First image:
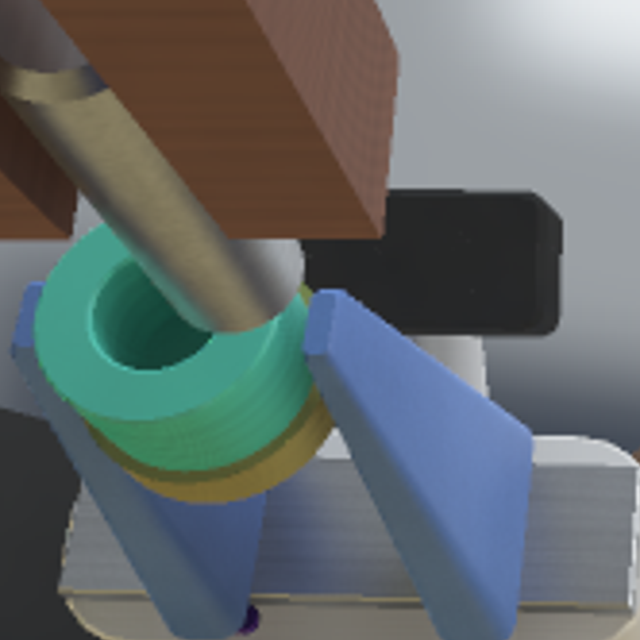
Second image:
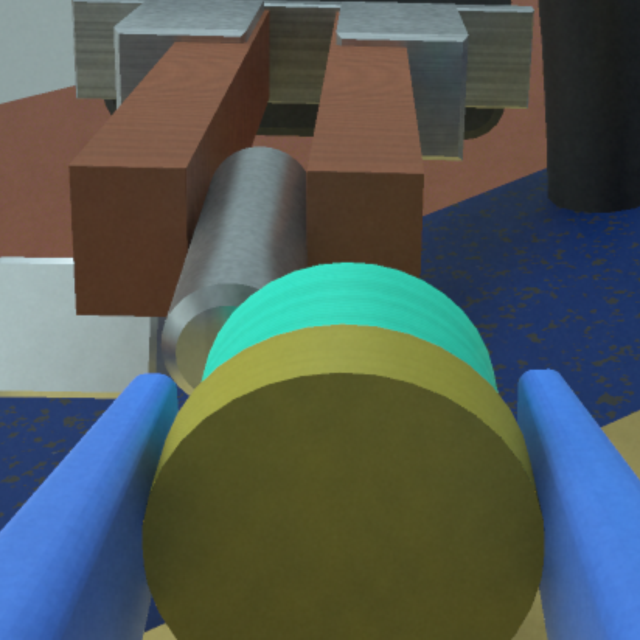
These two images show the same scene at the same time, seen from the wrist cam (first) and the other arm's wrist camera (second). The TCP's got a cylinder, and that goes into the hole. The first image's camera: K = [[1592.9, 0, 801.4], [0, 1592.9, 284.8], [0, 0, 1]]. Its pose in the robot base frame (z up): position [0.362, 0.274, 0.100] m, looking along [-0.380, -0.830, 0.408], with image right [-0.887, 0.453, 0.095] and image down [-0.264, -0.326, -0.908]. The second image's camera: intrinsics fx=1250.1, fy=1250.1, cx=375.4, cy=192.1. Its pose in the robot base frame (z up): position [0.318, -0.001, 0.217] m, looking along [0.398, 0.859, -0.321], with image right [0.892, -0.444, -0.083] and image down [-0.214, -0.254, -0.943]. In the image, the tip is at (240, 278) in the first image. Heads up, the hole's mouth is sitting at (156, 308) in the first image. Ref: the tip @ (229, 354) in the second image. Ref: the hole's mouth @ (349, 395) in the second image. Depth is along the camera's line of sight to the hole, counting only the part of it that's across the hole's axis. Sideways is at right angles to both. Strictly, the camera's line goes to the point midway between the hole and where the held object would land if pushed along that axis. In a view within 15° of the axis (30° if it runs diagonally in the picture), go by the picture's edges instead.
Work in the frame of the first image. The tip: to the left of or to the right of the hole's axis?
right
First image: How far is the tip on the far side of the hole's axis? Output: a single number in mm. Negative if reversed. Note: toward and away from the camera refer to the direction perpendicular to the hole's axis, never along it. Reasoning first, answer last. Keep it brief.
The first image: tip at (240, 278), hole at (156, 308)
The second image: tip at (229, 354), hole at (349, 395)
Let g be the gap along the axis, d the offset away from the first image's camera, and s the offset to the right in the first image
s ≈ 8.6 mm
In the first image it looks -2.7 mm out along the axis: 0.52 g + 0.85 d - 0.04 s = -2.7
In the second image it looks -12.0 mm across the axis (right is positive): 0.64 d - 0.77 s = -12.0
Solving: g = 9.2 mm, d = -8.4 mm
Answer: -8.4
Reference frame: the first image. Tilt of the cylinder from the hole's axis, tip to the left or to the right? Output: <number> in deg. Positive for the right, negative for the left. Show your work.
Tip at (240, 278)
30 mm back along its center line: (141, 134)
If it were straight, that would be at (135, 134)
The difference has a component of 4.4 px to the right
At about 11.82 px/mm, that's 4.4 / 11.82 = 0.4 mm
Its tail end leans asin(0.4 / 30) = 1° that way, so its tip points to the left
Answer: -1
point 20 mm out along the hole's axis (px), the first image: (85, 226)
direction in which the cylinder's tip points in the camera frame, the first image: [-0.03, 0.42, 0.91]
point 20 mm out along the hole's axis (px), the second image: (352, 305)
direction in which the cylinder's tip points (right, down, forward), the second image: [0.02, 0.33, -0.94]
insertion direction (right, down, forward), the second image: [0.00, 0.33, -0.94]
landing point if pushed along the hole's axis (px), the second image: (218, 400)
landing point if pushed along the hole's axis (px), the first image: (265, 314)
